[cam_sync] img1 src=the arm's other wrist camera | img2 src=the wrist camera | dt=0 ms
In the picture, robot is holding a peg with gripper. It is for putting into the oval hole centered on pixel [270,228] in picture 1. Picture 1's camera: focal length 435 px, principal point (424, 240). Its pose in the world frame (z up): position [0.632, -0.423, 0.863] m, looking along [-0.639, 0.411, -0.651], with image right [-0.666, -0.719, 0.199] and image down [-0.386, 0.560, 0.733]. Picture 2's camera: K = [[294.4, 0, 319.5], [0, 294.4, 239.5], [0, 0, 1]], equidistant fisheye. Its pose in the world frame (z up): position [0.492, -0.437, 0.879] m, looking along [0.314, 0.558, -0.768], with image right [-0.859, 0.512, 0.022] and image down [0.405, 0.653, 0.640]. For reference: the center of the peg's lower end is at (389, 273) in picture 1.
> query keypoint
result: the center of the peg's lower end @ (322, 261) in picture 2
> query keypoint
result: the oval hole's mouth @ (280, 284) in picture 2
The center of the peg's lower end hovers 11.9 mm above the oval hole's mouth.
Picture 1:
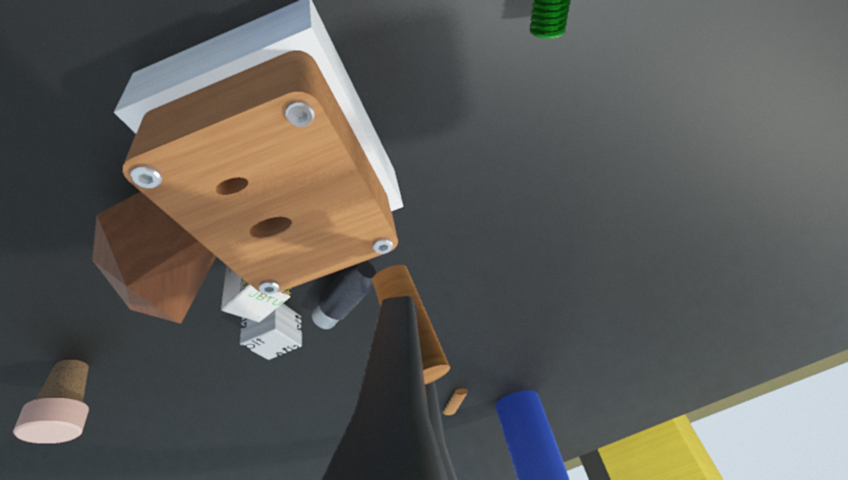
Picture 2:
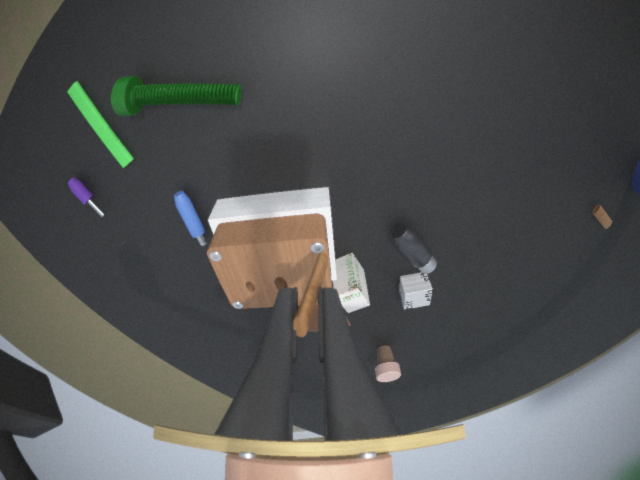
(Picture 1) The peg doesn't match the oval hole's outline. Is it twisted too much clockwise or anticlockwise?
clockwise
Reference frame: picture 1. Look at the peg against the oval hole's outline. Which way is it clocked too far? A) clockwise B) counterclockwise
A
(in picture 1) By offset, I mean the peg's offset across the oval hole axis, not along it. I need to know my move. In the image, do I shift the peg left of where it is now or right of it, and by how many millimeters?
Left of it, 36.8 mm
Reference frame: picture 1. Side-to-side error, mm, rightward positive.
36.8 mm
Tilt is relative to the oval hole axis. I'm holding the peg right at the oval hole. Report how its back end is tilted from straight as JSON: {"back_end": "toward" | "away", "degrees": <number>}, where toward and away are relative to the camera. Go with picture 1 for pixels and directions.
{"back_end": "toward", "degrees": 15}
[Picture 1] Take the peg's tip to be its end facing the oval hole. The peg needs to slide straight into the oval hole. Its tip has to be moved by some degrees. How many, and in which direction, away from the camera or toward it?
15 degrees, toward the camera.
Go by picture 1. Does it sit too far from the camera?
Yes.
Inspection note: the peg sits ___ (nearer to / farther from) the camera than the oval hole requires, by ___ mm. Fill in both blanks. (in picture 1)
Farther from, 14.0 mm
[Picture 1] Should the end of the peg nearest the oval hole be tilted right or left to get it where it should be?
right
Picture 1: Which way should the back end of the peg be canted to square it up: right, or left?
It should be canted left.
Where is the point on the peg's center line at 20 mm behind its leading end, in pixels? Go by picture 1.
(404, 313)
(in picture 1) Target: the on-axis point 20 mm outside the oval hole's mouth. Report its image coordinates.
(268, 278)
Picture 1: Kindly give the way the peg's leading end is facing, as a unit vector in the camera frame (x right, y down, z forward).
[-0.28, -0.53, 0.80]
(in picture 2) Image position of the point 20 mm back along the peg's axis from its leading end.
(313, 287)
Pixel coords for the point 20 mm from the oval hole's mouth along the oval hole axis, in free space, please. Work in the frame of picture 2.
(278, 311)
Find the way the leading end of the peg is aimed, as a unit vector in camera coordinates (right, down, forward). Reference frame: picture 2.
[0.20, -0.51, 0.84]
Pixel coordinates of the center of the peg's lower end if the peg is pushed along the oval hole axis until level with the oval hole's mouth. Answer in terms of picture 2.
(321, 246)
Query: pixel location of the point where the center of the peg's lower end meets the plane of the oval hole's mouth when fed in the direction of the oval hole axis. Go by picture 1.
(384, 247)
